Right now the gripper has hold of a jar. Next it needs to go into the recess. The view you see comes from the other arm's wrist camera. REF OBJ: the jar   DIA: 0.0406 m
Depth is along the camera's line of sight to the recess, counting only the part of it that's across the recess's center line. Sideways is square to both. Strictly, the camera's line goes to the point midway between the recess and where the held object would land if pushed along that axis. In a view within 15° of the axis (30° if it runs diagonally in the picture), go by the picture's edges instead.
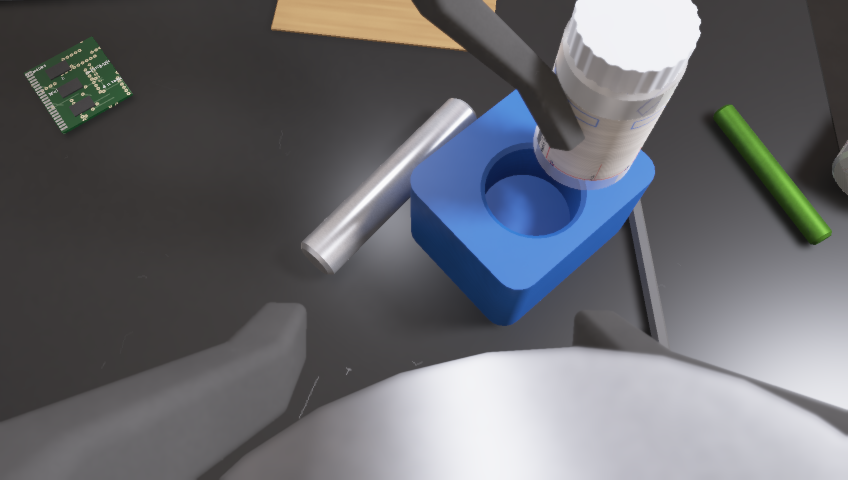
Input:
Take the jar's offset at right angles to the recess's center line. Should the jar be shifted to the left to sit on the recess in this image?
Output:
Yes
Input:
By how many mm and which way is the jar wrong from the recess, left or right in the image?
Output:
12.7 mm right
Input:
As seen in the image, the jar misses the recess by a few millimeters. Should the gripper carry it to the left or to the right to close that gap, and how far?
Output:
To the left, 12.7 mm
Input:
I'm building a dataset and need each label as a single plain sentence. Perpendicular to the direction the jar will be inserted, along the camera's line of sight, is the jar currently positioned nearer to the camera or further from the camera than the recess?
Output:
It is positioned further from the camera.
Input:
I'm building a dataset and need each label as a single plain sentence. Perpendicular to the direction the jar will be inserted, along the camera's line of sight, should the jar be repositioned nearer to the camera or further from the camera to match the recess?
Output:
It should be repositioned nearer to the camera.
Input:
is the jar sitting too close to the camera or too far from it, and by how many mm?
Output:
too far from the camera, 14.0 mm
